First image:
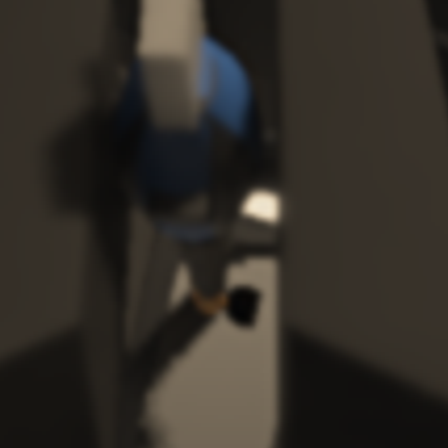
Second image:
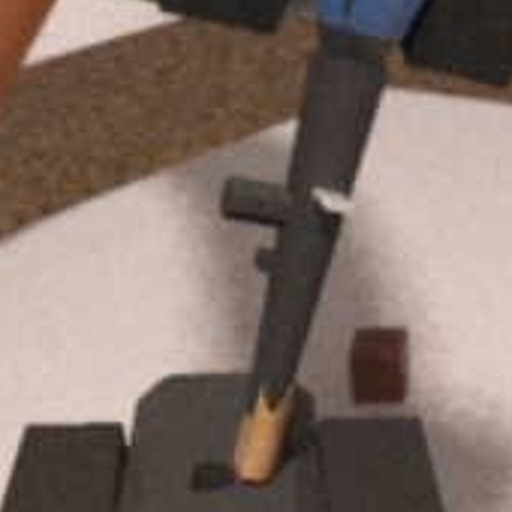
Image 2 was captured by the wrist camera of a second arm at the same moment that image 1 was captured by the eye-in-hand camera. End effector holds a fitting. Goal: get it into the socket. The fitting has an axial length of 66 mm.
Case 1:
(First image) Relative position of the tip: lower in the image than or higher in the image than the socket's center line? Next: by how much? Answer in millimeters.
higher, 0.7 mm
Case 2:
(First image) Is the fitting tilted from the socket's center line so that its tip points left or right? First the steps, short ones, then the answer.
Tip at (212, 293)
50 mm back along its center line: (183, 104)
If it were straight, that would be at (419, 38)
The difference has a component of 228.0 px left
At about 16.98 px/mm, that's 228.0 / 16.98 = 13.4 mm
Its back end leans asin(13.4 / 50) = 16° that way, so its tip points right
So: right
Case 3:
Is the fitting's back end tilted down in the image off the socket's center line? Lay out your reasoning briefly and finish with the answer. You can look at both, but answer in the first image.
Tip at (212, 293)
50 mm back along its center line: (183, 104)
If it were straight, that would be at (419, 38)
The difference has a component of 79.1 px down in the image
At about 15.87 px/mm, that's 79.1 / 15.87 = 5.0 mm
Its back end leans asin(5.0 / 50) = 6° that way, so its tip points up in the image
So: yes
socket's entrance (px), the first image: (245, 306)
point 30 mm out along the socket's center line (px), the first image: (357, 181)
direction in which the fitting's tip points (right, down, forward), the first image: [-0.01, 0.40, 0.92]
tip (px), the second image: (249, 469)
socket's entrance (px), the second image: (208, 477)
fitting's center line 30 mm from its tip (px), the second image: (348, 68)
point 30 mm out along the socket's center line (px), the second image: (190, 79)
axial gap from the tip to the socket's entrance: 0.6 mm
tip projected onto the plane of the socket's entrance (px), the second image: (250, 476)
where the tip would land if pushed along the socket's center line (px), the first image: (210, 295)
